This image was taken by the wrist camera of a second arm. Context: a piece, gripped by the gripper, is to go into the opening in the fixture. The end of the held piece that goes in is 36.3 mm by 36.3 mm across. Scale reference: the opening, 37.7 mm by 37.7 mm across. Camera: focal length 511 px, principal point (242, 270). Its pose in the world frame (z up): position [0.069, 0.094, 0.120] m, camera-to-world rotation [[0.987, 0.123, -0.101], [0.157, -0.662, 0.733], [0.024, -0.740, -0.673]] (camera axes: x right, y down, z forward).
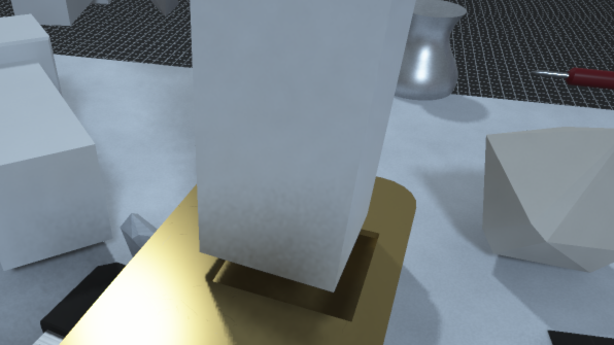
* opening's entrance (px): (299, 255)
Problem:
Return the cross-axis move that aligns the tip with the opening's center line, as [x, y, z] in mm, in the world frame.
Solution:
[4.0, -3.7, 0.0]
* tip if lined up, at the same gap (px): (301, 242)
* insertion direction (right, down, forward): [-0.02, 0.74, 0.67]
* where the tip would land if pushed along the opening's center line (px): (286, 245)
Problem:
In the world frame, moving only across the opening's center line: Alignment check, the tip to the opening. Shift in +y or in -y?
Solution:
-y
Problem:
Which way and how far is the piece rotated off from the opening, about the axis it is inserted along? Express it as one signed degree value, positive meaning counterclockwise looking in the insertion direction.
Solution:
-2°
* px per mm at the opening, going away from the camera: 2.3
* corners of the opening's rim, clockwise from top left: (258, 203), (379, 233), (351, 322), (209, 280)
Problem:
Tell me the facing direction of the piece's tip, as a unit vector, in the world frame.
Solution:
[0.00, -0.02, -1.00]
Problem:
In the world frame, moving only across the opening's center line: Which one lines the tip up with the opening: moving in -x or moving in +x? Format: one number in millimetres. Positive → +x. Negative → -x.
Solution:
4.0
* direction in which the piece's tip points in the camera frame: [-0.03, 0.75, 0.66]
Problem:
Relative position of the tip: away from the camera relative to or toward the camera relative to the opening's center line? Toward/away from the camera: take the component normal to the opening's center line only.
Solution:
away
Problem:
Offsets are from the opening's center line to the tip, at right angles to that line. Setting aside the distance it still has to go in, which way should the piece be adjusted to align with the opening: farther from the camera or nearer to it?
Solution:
Nearer
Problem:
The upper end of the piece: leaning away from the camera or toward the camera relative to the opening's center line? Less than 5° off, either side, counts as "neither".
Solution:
neither
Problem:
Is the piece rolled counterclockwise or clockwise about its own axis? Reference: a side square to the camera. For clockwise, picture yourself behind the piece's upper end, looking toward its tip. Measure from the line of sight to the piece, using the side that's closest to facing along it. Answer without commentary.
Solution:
clockwise
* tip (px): (287, 232)
